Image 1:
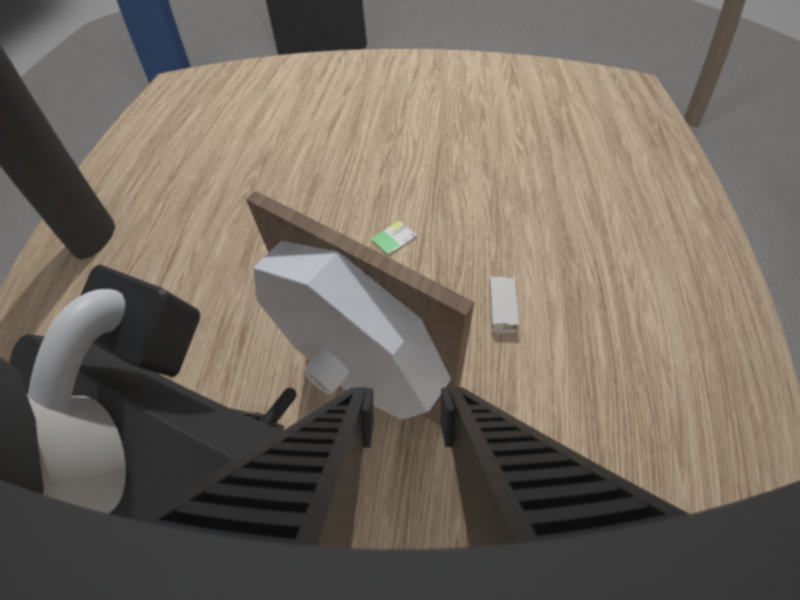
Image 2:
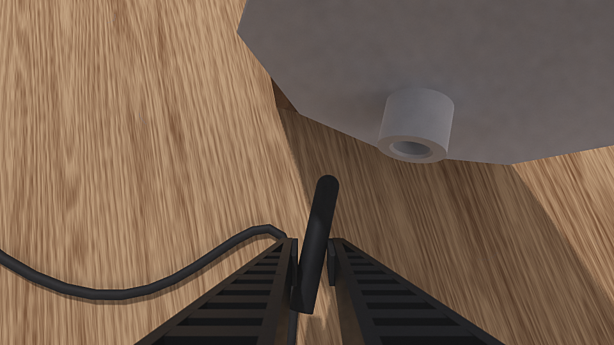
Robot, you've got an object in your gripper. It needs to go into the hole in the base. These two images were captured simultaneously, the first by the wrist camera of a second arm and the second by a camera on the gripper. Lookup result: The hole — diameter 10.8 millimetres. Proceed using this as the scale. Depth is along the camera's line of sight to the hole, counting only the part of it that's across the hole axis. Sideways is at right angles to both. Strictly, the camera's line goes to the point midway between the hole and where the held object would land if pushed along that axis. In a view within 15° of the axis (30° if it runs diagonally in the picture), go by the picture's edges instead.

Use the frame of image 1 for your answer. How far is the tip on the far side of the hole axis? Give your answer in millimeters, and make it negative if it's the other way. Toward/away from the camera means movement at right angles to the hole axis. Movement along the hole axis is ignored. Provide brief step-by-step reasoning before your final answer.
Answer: Image 1: tip at [294, 389], hole at [317, 382]
Image 2: tip at [330, 175], hole at [410, 150]
Let g be the gap along the axis, d the offset away from image 1's camera, and s the offset to the right in image 1
s ≈ -7.7 mm
In image 1 it looks 12.2 mm out along the axis: 0.98 g + 0.18 d = 12.2
In image 2 it looks -26.9 mm across the axis (right is positive): -0.63 d + 0.78 s = -26.9
Solving: g = 6.4 mm, d = 33.2 mm
Final answer: 33.2

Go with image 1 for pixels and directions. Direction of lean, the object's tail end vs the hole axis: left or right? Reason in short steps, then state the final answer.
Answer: Tip at [294, 389]
20 mm back along its center line: [274, 414]
If it were straight, that would be at [273, 414]
The difference has a component of 1.1 px right
At about 1.68 px/mm, that's 1.1 / 1.68 = 0.7 mm
Its tail end leans asin(0.7 / 20) = 2° that way, so its tip points left
Final answer: right

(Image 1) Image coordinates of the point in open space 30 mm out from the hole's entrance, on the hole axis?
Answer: [281, 425]

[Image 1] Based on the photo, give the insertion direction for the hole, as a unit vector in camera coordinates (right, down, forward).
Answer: [0.57, -0.70, 0.43]

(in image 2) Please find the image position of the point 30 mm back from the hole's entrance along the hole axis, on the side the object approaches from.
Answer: [391, 249]

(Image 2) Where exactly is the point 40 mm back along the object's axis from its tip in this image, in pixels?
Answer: [306, 284]

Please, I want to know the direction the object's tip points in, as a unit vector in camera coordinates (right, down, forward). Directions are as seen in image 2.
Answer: [0.22, -0.94, 0.26]

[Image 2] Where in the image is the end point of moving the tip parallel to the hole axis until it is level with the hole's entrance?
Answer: [334, 160]

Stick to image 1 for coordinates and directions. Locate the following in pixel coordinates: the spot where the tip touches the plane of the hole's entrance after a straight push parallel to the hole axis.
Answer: [300, 381]

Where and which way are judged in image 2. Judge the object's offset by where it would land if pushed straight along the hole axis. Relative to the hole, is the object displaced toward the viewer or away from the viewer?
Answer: Away from the viewer
